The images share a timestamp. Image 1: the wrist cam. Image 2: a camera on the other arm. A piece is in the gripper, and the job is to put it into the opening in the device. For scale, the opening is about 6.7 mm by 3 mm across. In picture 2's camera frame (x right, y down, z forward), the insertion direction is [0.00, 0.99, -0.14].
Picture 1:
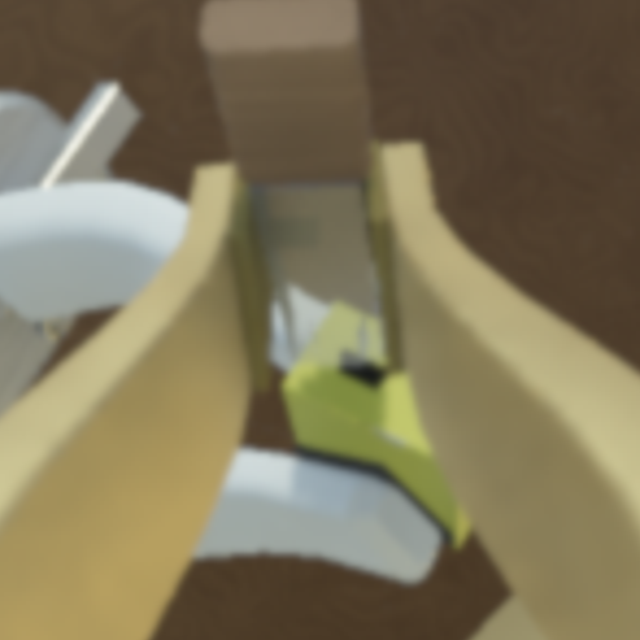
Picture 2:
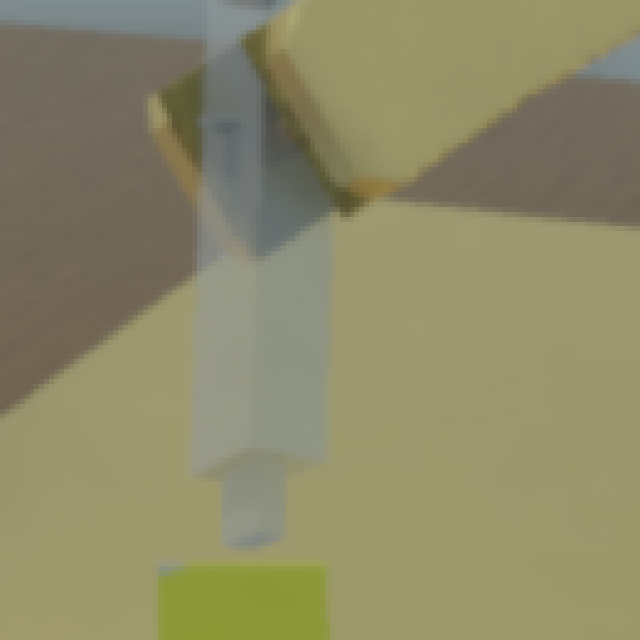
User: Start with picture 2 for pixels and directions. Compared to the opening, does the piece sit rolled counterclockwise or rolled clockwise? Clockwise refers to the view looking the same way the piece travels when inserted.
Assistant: Counterclockwise
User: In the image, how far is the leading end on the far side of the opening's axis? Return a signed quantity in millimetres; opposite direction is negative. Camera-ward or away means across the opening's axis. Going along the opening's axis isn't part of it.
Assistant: -2.2
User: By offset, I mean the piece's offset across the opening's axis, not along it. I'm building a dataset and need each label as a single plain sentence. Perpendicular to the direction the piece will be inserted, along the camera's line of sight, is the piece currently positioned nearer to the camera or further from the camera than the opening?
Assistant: It is positioned nearer to the camera.
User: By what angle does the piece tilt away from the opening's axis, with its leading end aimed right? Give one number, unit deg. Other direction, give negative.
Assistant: -2
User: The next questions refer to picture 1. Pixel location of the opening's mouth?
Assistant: (362, 370)
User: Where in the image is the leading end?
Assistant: (341, 355)
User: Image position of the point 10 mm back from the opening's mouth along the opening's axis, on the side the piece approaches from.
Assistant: (356, 331)
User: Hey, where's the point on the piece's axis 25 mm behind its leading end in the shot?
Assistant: (323, 254)
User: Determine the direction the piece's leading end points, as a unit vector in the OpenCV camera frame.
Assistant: [0.12, 0.39, 0.91]
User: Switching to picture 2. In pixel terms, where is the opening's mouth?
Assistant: (248, 581)
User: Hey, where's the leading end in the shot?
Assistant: (254, 541)
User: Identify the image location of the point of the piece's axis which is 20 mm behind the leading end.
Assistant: (263, 275)
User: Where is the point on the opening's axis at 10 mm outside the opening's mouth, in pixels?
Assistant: (248, 447)
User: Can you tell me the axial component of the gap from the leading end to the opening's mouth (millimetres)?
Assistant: 2.5
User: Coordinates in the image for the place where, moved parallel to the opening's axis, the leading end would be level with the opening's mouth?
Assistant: (254, 575)
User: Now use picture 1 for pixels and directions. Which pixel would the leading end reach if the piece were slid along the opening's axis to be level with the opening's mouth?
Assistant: (343, 365)
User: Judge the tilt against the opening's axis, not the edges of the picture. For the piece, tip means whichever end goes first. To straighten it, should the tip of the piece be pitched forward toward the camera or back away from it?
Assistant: The tip should be pitched forward toward the camera.
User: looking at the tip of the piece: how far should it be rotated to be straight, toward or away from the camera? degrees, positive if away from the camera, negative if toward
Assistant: -2°
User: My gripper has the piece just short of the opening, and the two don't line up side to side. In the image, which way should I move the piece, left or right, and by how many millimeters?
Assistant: Right, 2.0 mm
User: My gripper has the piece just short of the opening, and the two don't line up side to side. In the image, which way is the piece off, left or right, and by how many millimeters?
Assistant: Left, 2.0 mm
